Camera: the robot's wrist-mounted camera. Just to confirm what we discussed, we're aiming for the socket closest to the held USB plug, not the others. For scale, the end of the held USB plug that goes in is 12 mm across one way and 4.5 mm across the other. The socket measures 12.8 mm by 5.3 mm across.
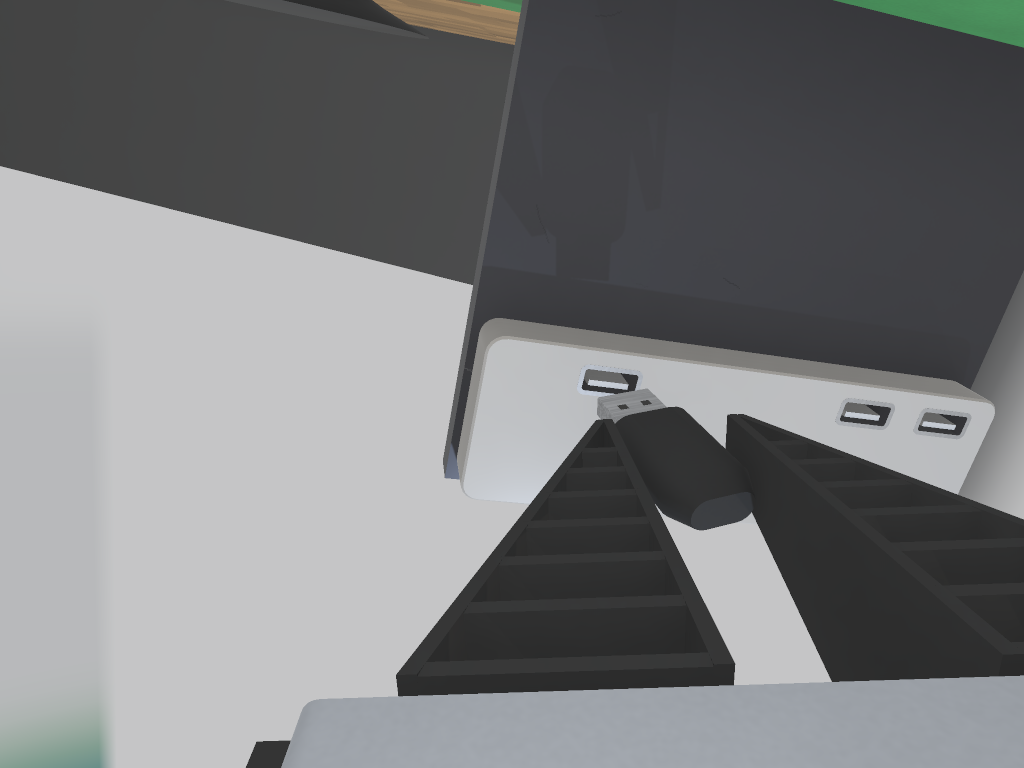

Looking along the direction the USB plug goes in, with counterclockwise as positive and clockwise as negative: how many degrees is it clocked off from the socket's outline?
13.0°
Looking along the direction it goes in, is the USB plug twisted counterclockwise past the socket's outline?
Yes.
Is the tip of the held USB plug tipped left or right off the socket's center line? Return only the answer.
left
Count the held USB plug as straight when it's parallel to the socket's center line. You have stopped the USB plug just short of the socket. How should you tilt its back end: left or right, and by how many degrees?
Left, 10.1°
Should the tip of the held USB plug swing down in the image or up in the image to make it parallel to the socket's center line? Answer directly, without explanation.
down
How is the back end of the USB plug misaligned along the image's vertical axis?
Tilted down
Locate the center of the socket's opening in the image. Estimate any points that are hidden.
(610, 382)
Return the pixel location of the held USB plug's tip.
(622, 401)
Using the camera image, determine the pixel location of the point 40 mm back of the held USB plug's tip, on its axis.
(723, 510)
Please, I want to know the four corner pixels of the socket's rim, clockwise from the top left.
(586, 368), (639, 375), (633, 396), (581, 389)
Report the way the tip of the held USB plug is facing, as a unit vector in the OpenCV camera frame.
[-0.31, -0.45, 0.84]
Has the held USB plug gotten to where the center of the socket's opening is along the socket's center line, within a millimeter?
no
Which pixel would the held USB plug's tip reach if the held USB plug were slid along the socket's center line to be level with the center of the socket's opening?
(610, 382)
